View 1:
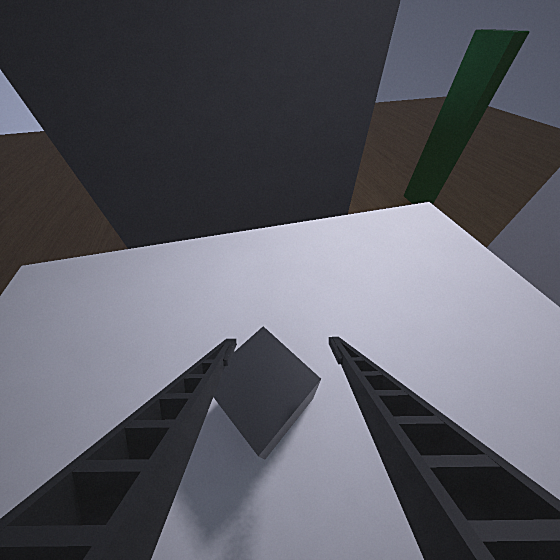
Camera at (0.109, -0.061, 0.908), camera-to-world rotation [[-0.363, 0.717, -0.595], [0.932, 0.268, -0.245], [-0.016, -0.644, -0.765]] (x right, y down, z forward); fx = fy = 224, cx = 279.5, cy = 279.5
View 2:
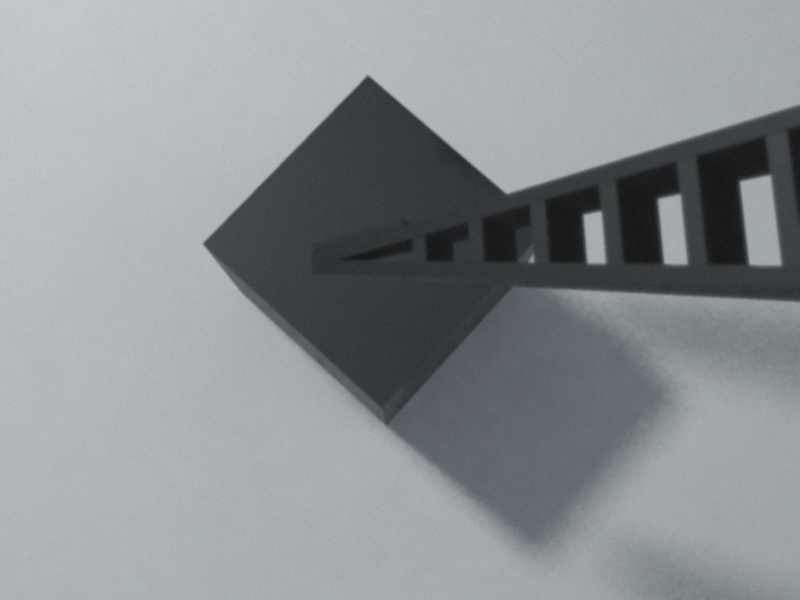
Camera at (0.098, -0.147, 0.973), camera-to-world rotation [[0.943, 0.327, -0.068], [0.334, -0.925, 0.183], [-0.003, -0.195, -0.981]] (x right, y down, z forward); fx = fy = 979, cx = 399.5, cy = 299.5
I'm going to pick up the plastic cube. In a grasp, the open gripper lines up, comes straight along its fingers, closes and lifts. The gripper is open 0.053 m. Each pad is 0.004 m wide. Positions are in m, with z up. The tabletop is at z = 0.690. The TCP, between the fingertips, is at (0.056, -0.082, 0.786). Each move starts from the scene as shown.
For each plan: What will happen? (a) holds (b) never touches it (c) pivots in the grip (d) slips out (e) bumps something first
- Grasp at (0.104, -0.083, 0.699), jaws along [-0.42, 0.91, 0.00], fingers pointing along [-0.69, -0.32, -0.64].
d
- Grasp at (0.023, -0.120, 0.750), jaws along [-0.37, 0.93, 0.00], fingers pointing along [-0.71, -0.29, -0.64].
b
